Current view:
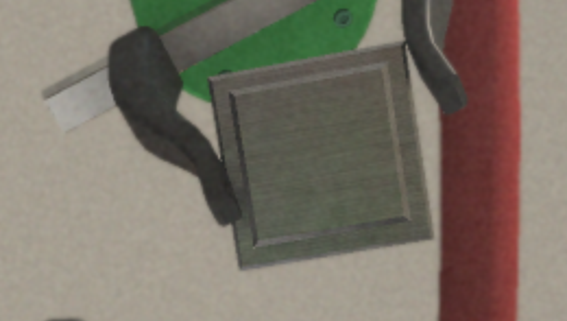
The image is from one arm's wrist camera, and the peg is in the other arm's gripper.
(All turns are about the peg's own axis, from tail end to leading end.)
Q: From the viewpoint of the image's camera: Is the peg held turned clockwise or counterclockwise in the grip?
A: clockwise

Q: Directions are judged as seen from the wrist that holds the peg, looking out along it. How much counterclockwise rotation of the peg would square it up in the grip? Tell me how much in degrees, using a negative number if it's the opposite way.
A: -17

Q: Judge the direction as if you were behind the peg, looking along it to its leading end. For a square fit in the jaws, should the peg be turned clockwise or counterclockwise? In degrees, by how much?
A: clockwise, 17°
